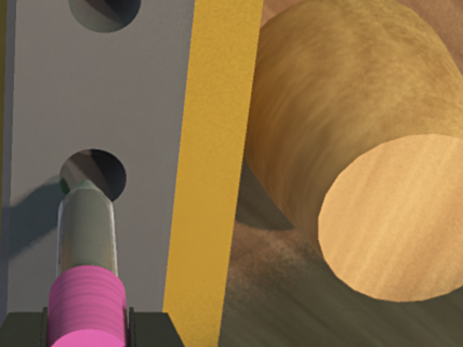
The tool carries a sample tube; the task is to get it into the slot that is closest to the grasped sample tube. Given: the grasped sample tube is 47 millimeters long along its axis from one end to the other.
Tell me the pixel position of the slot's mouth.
(92, 178)

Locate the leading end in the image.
(85, 184)

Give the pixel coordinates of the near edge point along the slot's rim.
(93, 148)

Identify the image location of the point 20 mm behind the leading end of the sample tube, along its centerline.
(86, 247)

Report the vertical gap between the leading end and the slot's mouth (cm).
0.19

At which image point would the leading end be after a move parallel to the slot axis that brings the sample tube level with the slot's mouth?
(85, 179)

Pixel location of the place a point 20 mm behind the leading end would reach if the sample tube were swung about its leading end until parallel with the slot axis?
(84, 247)

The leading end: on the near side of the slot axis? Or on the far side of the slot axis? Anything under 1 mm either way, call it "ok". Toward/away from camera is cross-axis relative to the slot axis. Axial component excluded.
ok

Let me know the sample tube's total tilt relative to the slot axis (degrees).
1
